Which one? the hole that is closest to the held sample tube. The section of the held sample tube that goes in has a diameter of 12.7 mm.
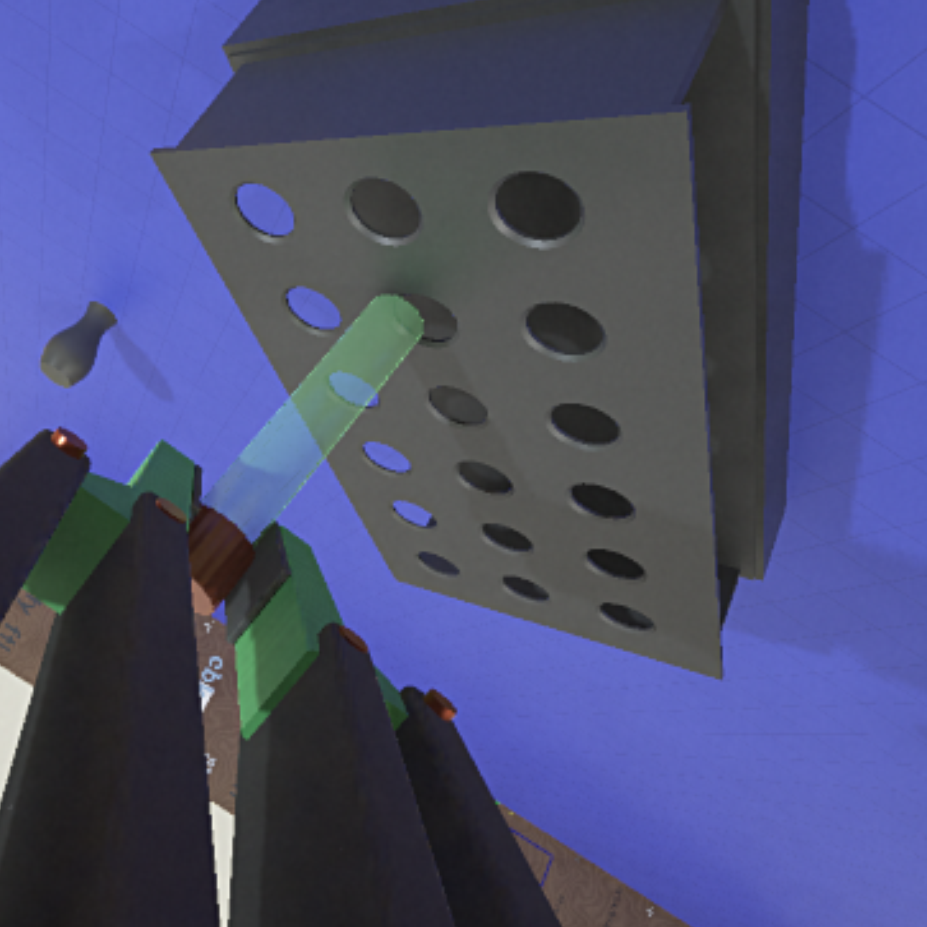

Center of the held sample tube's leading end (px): (398, 317)
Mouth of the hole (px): (423, 321)
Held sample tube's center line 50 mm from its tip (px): (265, 477)
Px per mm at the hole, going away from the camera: 2.9
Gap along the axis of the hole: 2 mm
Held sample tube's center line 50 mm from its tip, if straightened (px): (287, 505)
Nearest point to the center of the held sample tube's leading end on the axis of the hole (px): (419, 329)
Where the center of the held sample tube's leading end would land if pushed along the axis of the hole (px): (402, 309)
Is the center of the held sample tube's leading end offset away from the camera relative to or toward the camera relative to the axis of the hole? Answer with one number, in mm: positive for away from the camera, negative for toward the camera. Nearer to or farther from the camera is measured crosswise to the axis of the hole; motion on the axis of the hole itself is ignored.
0
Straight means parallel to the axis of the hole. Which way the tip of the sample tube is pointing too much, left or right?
It points too much to the right.
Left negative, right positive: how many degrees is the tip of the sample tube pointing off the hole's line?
7°
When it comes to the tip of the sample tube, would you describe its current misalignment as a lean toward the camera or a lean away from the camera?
Away
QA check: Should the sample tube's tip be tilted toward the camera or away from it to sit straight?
The tip should be tilted 6° toward the camera.
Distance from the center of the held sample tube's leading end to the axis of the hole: 5 mm
